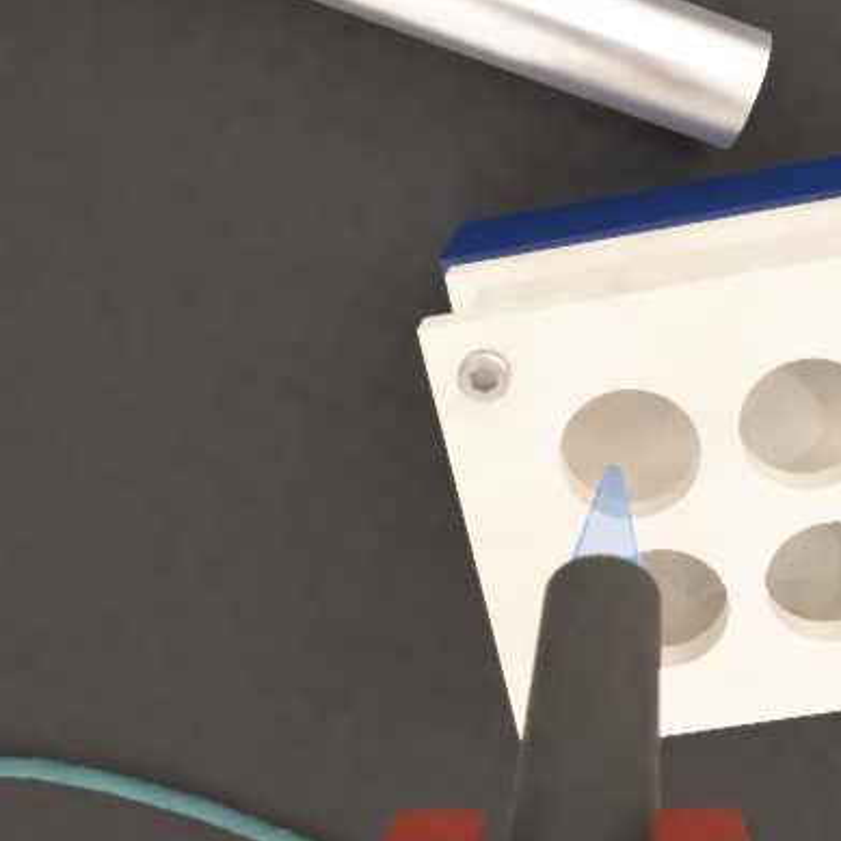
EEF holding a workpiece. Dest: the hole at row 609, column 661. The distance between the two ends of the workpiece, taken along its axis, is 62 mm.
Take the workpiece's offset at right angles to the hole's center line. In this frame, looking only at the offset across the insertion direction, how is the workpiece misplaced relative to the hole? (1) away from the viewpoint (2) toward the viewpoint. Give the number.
2

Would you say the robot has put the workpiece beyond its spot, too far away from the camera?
No

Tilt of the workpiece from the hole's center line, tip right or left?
right

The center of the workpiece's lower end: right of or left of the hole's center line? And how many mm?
left, 4.5 mm

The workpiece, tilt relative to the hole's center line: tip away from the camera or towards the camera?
towards

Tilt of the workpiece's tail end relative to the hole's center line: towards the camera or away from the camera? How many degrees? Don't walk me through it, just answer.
away, 8 degrees

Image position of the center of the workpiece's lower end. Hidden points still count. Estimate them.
(613, 470)

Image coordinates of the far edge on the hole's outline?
(662, 668)

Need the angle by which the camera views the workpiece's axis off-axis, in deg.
36 degrees

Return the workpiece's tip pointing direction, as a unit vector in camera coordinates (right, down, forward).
[0.06, -0.42, 0.91]

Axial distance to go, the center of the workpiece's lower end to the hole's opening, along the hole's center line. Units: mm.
1.2 mm

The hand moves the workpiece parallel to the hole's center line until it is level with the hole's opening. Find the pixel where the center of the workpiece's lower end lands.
(613, 465)
